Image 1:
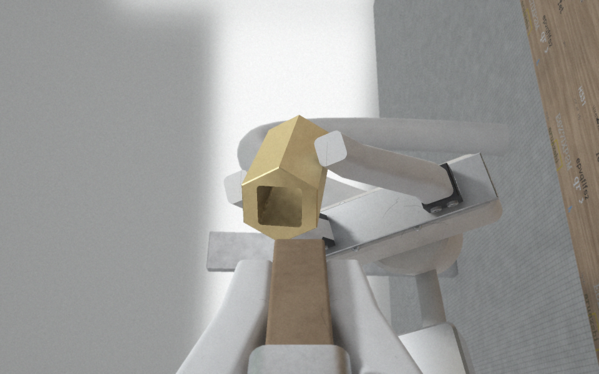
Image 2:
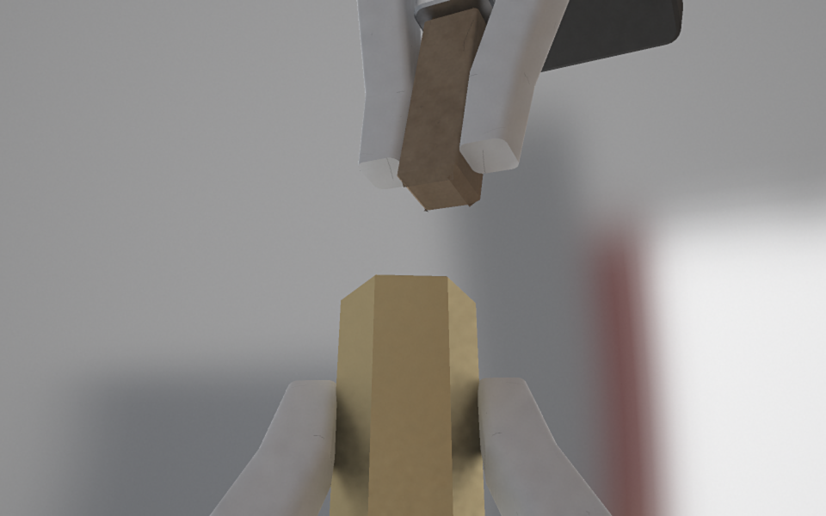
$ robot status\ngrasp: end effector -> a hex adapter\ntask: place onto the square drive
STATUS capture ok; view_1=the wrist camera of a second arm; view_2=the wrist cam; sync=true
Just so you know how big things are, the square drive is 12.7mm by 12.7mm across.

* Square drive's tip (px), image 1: (299, 256)
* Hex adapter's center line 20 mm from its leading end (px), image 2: (408, 404)
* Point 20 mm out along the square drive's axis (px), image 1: (299, 221)
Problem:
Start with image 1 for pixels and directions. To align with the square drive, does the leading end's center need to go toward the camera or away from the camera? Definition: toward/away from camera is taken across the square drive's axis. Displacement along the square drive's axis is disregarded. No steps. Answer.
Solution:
Away
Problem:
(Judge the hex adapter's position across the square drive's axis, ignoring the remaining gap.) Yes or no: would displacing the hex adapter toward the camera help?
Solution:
No
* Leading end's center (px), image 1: (279, 206)
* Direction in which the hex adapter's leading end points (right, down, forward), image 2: [0.00, -0.89, 0.46]
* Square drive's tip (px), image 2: (437, 195)
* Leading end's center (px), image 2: (408, 300)
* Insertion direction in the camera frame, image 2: [0.14, -0.88, 0.45]
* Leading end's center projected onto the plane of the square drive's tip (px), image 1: (276, 240)
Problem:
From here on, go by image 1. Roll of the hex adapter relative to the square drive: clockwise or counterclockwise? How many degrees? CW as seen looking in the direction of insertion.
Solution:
0 deg
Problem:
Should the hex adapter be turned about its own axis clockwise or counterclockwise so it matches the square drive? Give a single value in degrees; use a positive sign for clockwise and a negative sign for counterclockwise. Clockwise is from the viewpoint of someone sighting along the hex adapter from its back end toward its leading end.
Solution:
0
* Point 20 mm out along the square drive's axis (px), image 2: (424, 289)
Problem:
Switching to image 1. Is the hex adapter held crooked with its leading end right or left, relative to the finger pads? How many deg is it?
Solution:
Right, 1 deg
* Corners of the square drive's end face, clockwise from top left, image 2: (401, 184), (451, 176), (473, 206), (425, 213)
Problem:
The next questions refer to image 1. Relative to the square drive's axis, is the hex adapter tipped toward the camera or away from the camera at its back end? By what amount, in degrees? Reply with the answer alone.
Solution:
Toward, 4 deg
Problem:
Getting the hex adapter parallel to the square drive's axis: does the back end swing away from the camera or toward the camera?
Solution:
Away
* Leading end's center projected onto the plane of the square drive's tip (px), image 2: (422, 212)
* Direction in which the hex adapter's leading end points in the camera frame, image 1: [-0.13, 0.45, -0.88]
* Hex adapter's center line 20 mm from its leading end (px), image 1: (289, 176)
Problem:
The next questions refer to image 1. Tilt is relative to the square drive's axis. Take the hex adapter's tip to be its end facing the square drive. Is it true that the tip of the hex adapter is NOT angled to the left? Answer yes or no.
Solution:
no
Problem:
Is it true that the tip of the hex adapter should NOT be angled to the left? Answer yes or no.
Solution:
yes
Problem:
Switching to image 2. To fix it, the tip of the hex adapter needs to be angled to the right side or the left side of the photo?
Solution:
It needs to be angled to the right side.
